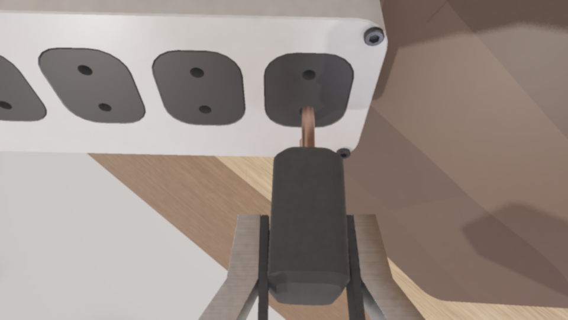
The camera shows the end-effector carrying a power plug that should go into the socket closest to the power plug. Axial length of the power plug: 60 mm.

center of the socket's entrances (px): (307, 94)
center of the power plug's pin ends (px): (306, 125)
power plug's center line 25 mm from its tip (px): (306, 186)
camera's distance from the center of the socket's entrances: 14.4 cm
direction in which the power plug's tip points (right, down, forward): [0.03, -0.86, 0.51]
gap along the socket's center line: 8 mm
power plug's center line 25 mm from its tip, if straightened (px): (308, 185)
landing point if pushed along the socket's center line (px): (306, 108)
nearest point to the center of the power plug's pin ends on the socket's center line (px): (307, 111)
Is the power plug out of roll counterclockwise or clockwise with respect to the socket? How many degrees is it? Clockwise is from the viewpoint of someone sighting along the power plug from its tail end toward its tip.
1° counterclockwise
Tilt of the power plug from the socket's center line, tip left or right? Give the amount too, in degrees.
1° right
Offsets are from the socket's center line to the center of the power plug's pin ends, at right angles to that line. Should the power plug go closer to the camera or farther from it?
Closer
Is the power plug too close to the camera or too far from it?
Too far
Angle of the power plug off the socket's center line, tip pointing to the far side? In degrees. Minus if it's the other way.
-3
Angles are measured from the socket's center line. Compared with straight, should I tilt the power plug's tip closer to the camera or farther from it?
Farther from the camera.
